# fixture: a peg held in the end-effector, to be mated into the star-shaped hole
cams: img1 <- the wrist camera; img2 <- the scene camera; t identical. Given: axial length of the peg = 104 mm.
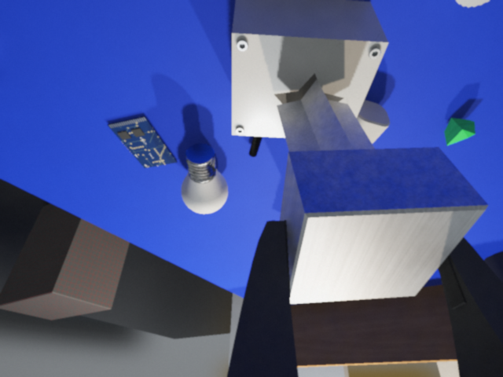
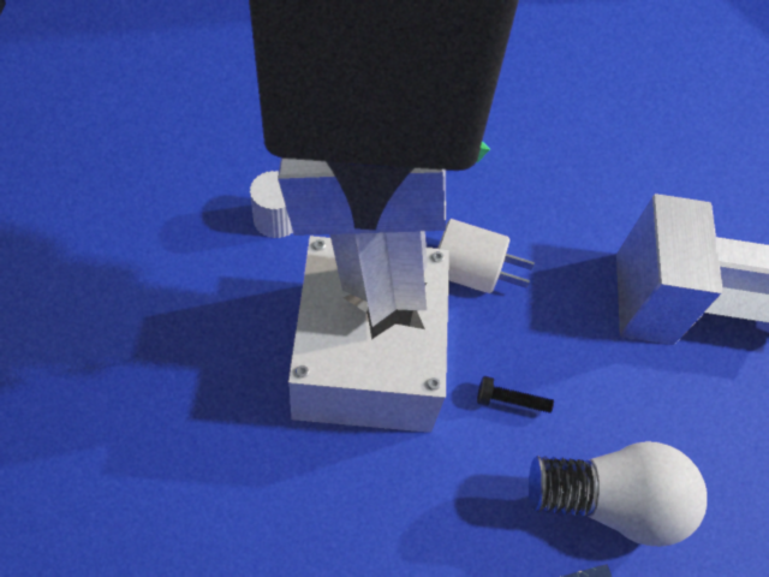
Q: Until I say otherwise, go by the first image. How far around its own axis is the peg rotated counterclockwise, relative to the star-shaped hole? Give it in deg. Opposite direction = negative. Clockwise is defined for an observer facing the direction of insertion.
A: +2
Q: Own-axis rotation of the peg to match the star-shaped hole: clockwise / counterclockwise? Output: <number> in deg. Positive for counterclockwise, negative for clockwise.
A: -2
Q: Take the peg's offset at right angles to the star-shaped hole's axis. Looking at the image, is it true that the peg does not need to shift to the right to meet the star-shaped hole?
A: Yes
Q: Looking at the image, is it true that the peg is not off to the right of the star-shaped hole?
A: No
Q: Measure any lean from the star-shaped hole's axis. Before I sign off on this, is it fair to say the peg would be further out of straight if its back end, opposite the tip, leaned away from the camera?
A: No
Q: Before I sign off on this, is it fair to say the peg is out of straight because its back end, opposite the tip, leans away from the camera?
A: No
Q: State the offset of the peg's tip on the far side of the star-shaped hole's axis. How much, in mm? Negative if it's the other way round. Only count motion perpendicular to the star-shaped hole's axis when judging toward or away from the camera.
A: -0.5
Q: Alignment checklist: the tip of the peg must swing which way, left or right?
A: right
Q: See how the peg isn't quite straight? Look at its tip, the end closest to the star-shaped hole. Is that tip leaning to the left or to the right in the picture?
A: Left
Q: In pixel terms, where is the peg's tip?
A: [310, 114]
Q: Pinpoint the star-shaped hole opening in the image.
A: [306, 105]
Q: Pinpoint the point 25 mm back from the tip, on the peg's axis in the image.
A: [320, 138]
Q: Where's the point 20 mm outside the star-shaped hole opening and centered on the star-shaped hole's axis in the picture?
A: [309, 127]
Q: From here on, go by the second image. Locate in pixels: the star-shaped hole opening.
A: [389, 302]
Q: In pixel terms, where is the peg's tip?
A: [389, 289]
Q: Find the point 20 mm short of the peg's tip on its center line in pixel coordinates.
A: [385, 262]
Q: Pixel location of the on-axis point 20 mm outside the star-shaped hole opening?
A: [392, 280]
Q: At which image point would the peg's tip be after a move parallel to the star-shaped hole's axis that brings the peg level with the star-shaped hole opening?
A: [387, 299]
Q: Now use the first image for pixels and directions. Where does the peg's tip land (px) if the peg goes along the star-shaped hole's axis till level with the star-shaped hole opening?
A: [309, 104]
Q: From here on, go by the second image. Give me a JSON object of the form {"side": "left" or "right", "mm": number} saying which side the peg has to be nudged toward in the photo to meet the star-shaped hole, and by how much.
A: {"side": "right", "mm": 1.1}
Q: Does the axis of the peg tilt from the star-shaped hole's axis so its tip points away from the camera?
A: No
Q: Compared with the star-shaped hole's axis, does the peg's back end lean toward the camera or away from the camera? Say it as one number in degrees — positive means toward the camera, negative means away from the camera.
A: -4
